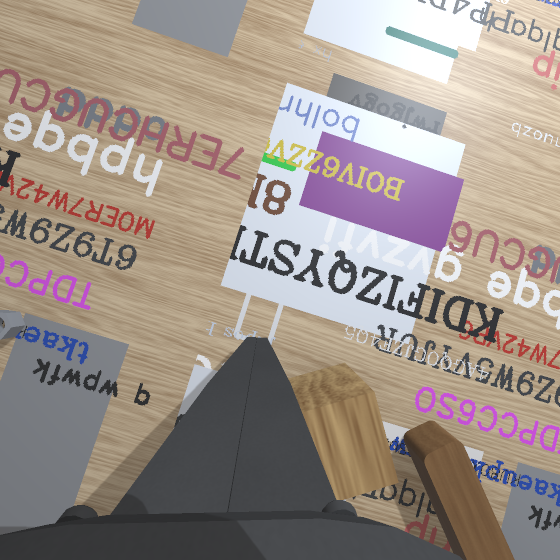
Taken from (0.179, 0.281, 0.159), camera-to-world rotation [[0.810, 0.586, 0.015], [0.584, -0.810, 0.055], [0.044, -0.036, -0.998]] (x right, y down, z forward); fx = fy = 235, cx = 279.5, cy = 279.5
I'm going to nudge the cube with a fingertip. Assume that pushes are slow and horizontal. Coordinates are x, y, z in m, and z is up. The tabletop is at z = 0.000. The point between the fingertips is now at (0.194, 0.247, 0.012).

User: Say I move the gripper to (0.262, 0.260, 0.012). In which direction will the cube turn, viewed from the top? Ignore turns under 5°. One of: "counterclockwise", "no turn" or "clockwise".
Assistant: clockwise

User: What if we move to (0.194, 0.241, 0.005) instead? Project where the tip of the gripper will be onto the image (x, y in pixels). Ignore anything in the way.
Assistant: (251, 353)

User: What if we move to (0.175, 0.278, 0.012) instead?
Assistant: (261, 288)

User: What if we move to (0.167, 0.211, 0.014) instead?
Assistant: (183, 372)

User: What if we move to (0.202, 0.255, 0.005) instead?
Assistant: (274, 342)

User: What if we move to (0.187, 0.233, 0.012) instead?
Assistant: (234, 359)
